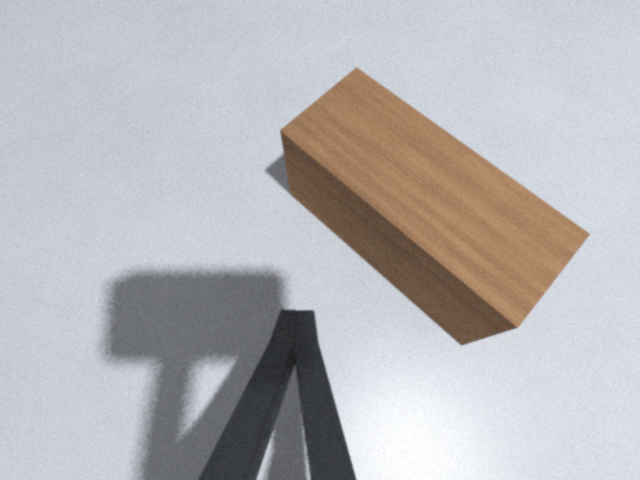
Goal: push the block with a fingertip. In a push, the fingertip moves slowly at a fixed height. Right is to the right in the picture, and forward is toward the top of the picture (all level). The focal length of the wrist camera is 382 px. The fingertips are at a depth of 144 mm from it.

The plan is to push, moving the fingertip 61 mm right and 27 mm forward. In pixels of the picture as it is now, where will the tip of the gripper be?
(451, 254)

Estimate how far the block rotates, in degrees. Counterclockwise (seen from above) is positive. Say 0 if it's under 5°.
20
